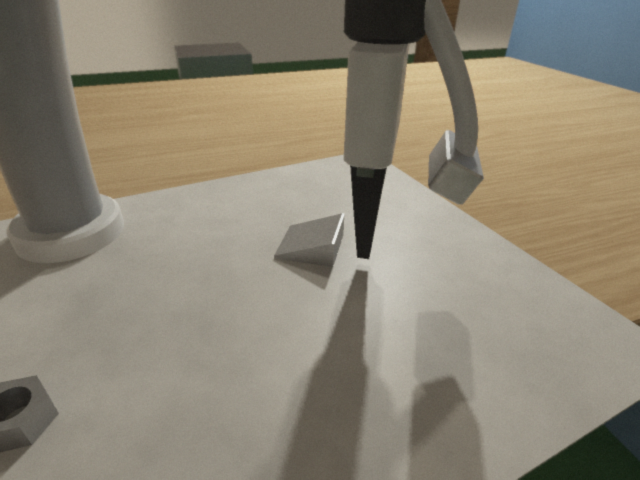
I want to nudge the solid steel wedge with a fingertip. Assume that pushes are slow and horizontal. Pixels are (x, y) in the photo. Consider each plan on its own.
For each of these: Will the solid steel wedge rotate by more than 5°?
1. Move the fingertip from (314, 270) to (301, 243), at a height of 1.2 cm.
Yes.
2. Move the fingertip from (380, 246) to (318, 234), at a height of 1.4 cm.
No.
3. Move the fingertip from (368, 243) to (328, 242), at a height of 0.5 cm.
No.
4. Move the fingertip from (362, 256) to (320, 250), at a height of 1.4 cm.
Yes.
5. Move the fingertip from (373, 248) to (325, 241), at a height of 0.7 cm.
No.
